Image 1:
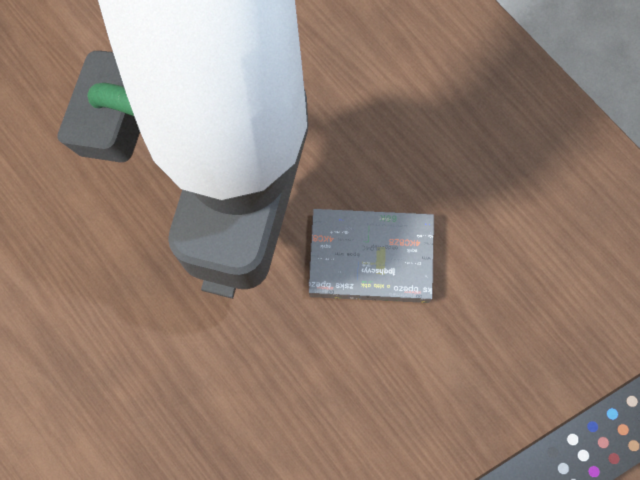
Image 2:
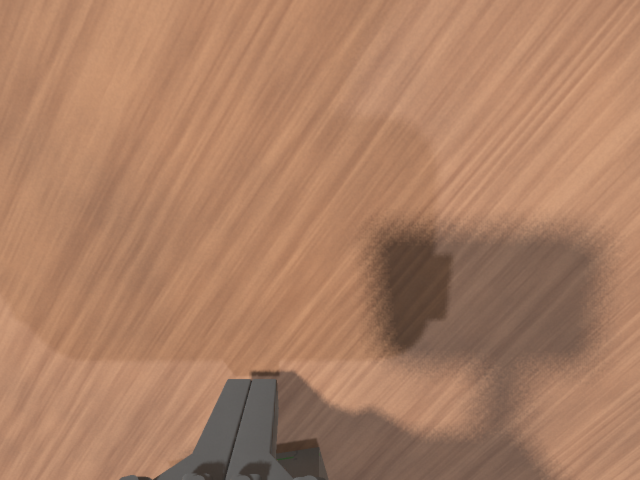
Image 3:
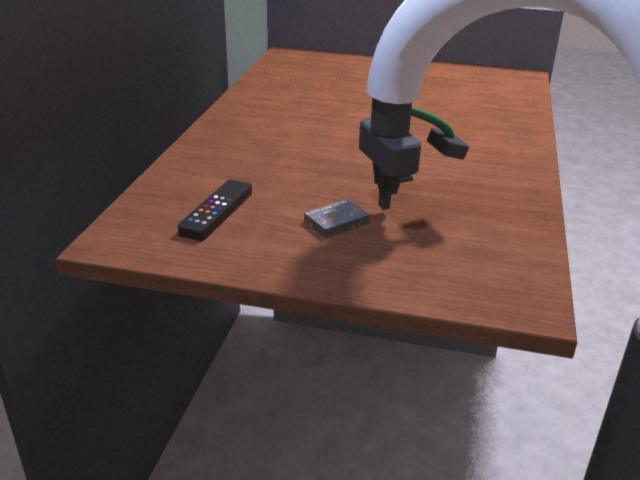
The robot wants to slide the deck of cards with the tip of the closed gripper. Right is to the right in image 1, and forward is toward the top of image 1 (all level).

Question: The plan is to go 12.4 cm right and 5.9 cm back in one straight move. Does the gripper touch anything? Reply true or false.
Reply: true
